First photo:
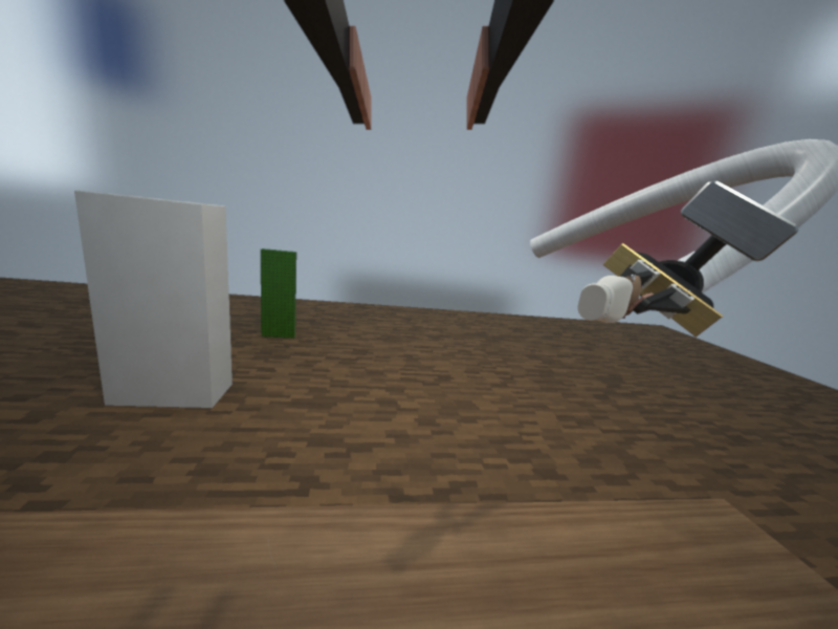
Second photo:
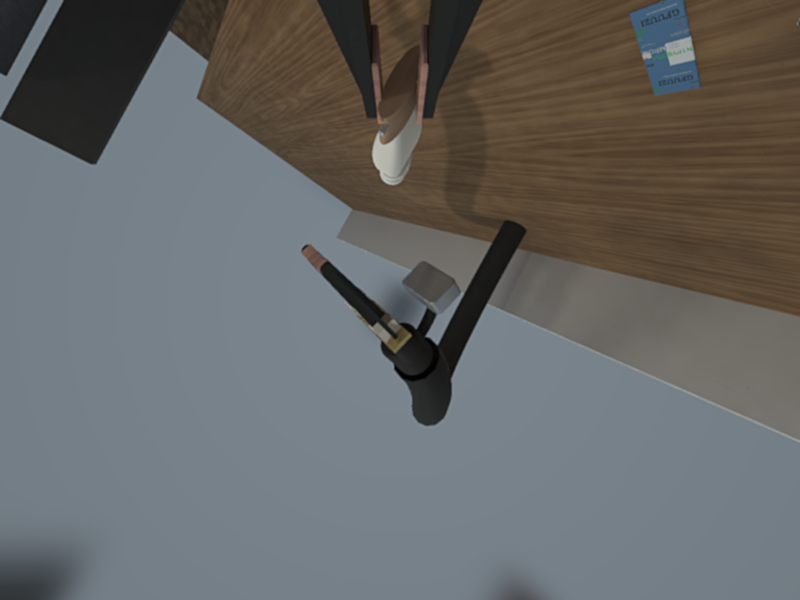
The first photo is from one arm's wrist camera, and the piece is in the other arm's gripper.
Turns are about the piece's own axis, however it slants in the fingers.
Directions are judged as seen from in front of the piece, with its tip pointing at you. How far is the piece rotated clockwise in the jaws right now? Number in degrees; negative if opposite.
-29
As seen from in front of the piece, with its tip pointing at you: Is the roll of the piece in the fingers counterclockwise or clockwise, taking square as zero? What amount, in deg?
Counterclockwise, 29 deg
